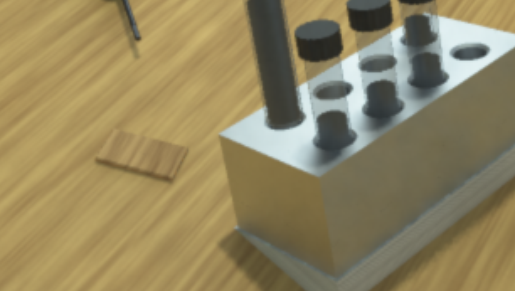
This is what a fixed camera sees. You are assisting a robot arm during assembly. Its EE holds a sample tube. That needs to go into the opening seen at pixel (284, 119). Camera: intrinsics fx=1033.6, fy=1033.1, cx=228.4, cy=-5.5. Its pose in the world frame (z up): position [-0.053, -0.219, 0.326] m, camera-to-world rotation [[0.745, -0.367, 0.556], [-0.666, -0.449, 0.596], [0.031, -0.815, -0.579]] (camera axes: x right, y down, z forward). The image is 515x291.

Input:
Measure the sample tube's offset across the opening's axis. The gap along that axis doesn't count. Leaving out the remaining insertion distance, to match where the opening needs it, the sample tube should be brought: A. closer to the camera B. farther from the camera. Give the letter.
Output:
B
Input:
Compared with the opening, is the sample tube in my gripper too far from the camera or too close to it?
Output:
It's too close to the camera.
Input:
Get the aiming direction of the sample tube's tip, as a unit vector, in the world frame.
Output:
[0.00, -0.31, -0.95]
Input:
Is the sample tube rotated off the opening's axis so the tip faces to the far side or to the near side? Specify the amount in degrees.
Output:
0°
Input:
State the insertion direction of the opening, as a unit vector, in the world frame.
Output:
[0.00, -0.31, -0.95]
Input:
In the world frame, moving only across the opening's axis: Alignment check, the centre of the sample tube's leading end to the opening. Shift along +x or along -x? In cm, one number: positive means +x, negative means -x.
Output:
2.80
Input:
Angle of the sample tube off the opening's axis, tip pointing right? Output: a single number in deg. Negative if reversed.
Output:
0
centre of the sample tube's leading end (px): [284, 118]
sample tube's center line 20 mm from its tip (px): [275, 68]
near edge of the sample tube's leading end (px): [286, 127]
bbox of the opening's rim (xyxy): [267, 110, 302, 128]
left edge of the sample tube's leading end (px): [267, 122]
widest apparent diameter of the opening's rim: 36 px
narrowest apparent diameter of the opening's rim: 17 px
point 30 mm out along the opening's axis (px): [272, 52]
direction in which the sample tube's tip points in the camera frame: [0.18, 0.91, 0.36]
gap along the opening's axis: 2.47 cm
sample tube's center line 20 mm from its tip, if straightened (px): [275, 68]
